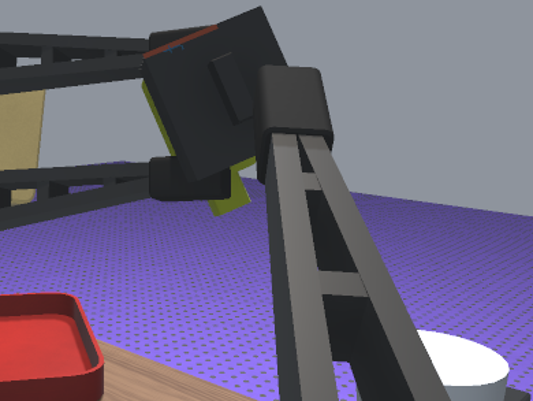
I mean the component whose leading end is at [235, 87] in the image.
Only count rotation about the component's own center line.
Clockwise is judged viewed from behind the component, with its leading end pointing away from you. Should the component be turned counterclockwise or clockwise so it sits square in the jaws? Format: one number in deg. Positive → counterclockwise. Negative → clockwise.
23.8

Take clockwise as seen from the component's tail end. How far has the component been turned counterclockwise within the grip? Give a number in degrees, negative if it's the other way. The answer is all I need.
-23.8

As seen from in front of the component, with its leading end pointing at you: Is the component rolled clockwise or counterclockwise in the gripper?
Counterclockwise
